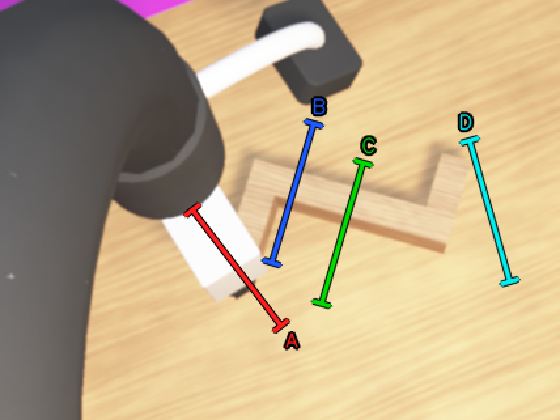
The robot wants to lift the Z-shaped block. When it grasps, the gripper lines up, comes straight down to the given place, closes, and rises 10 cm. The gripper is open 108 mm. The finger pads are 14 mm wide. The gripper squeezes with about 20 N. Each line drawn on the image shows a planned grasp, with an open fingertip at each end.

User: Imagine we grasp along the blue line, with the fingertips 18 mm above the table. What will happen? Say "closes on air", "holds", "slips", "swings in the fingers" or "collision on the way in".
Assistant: holds
